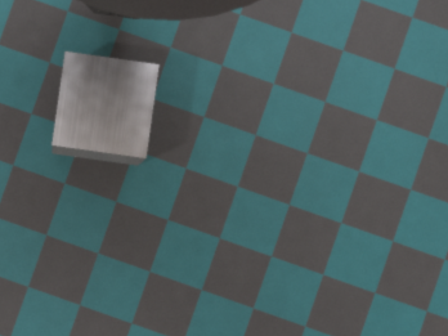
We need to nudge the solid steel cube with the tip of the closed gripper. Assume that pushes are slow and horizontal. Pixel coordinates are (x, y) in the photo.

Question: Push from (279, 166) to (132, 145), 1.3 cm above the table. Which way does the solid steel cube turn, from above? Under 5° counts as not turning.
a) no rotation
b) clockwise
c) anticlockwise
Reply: b
